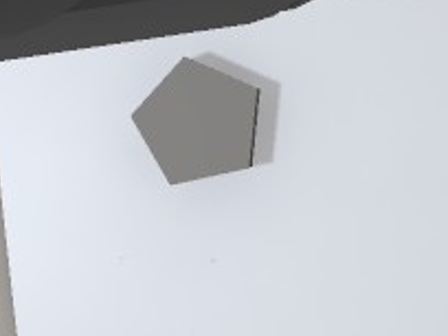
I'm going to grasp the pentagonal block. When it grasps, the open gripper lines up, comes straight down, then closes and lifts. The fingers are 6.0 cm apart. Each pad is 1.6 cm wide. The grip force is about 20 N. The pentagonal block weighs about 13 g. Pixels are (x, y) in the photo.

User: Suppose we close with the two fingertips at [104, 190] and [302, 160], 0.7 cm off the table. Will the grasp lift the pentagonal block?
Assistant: Yes.
